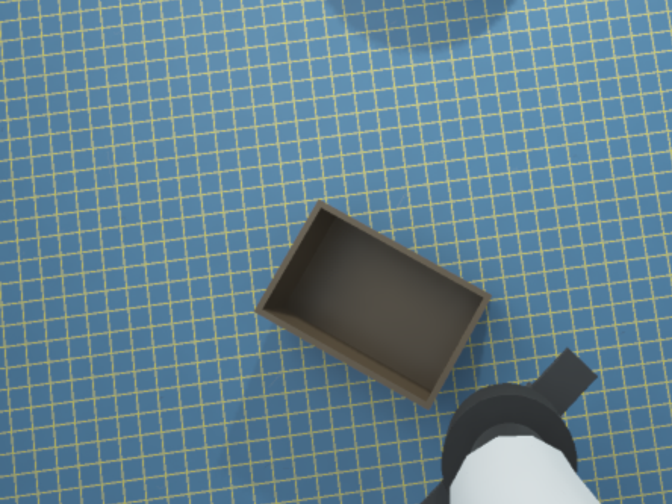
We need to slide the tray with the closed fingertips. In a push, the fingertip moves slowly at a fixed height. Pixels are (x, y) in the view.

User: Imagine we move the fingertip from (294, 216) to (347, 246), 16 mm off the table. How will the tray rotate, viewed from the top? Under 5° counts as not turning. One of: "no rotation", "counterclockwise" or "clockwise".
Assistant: clockwise
